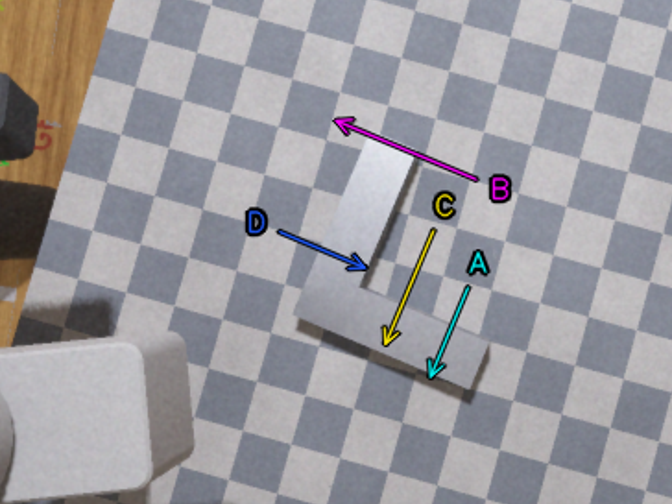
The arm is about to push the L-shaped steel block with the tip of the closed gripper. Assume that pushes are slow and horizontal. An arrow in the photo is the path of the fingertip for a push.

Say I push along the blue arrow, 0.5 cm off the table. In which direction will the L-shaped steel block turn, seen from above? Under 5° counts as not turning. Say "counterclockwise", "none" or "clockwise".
none
